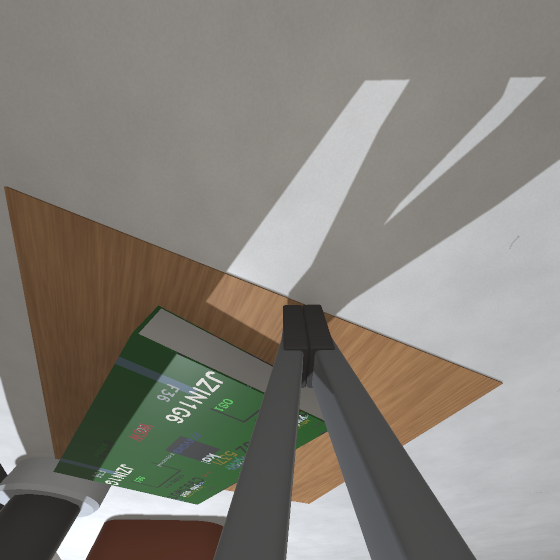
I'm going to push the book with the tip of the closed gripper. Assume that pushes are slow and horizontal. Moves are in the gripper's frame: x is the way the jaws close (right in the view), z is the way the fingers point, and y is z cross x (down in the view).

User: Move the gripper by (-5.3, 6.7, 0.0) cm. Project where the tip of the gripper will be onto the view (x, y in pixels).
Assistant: (220, 399)

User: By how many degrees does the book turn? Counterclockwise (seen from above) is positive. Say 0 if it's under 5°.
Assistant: 0

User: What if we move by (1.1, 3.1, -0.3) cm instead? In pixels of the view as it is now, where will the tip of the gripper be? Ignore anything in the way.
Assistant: (319, 368)

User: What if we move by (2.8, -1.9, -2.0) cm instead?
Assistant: (382, 320)

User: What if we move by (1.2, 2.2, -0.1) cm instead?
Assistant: (320, 354)
